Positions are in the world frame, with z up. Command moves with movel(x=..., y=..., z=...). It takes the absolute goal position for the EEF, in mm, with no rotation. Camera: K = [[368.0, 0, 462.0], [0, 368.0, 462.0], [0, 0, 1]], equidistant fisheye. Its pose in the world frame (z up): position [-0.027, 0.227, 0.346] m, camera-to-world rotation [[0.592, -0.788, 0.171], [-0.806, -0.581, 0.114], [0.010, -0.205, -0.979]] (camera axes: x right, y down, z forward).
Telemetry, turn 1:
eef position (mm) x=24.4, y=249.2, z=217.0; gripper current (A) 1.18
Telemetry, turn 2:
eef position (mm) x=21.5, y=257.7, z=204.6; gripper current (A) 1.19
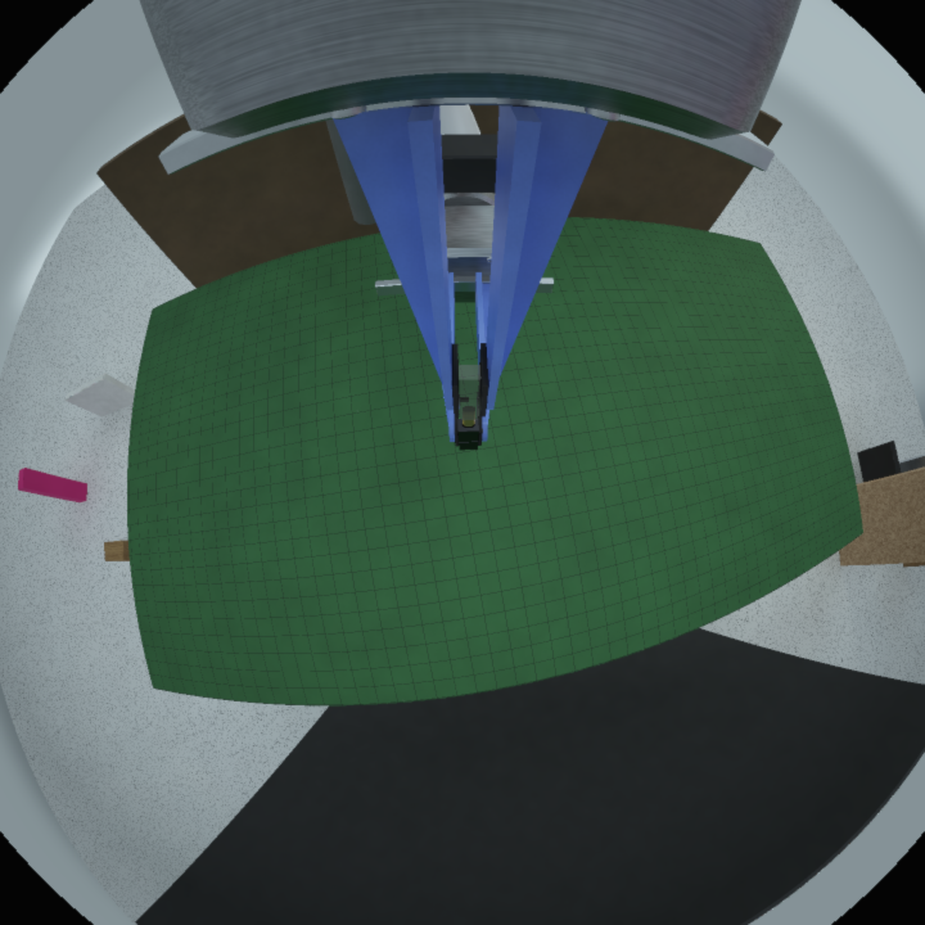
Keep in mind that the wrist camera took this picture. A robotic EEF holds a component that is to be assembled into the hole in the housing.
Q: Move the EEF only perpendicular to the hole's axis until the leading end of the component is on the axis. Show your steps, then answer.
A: Now at x=21.5, y=257.7, z=204.6
Move by x=3.8, y=2.7, z=-0.8
x: 21.5 + 3.8 = 25.3
y: 257.7 + 2.7 = 260.4
z: 204.6 - 0.8 = 203.8
Answer: movel(x=25.3, y=260.4, z=203.8)

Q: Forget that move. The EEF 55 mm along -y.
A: movel(x=21.5, y=202.7, z=204.6)

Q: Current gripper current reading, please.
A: 1.19 A
